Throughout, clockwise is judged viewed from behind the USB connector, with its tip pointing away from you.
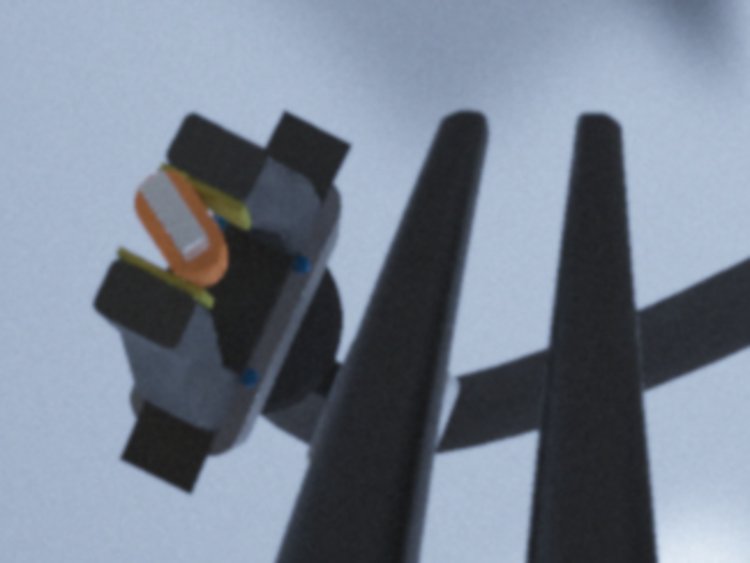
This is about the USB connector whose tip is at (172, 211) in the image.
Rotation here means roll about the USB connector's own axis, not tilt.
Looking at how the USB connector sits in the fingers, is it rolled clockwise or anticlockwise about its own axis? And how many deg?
anticlockwise, 29 deg
